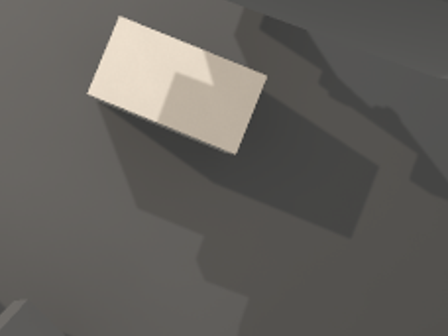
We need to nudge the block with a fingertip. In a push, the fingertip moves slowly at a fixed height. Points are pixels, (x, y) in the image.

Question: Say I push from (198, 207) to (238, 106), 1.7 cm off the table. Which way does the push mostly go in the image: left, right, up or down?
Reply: up

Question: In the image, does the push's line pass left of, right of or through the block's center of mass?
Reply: Right of it

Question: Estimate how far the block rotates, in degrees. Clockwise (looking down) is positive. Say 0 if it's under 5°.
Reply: -40
